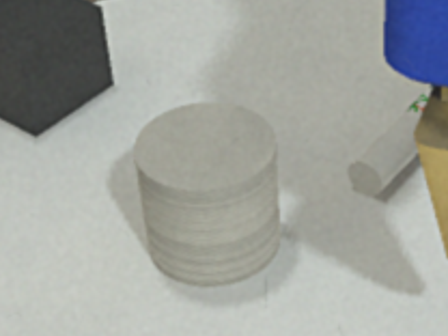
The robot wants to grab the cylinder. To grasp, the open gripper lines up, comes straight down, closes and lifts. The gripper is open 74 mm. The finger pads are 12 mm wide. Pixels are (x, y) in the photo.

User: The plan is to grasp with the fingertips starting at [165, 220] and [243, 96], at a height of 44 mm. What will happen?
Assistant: It's held firmly, and lifts cleanly.
